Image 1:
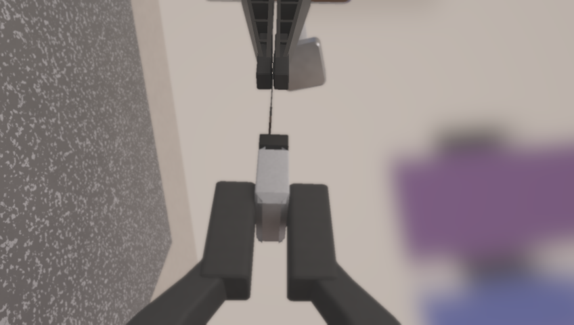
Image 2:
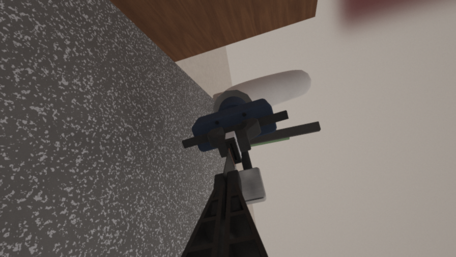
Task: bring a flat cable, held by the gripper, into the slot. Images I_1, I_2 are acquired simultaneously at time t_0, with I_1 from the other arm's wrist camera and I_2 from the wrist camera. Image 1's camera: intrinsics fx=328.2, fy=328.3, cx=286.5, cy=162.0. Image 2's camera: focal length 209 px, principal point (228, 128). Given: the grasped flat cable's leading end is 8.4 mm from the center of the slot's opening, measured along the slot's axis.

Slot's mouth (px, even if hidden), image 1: (273, 159)
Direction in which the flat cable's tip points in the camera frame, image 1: [0.01, 0.65, -0.76]
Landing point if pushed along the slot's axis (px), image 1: (268, 159)

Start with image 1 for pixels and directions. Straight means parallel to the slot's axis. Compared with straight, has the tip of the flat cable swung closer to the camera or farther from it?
closer
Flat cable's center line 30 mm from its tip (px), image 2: (229, 170)
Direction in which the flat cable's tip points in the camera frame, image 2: [0.06, -0.17, 0.98]
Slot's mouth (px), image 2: (233, 152)
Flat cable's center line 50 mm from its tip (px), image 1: (272, 75)
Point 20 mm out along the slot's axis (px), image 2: (233, 162)

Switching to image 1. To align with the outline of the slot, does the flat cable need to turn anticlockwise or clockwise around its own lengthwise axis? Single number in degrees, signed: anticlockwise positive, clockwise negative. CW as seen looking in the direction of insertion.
-2
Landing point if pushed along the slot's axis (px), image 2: (231, 152)
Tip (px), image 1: (269, 141)
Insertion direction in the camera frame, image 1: [0.00, 0.74, -0.68]

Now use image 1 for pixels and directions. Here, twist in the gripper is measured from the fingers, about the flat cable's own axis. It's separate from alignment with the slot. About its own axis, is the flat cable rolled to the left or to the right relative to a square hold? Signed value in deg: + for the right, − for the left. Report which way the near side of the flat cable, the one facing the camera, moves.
4
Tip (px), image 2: (231, 156)

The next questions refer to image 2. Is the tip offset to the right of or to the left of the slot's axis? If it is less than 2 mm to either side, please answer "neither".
neither

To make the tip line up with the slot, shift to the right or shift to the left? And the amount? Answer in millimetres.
Right, 1.5 mm

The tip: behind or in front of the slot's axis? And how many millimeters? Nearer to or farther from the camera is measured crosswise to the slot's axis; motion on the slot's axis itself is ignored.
Behind, 0.5 mm
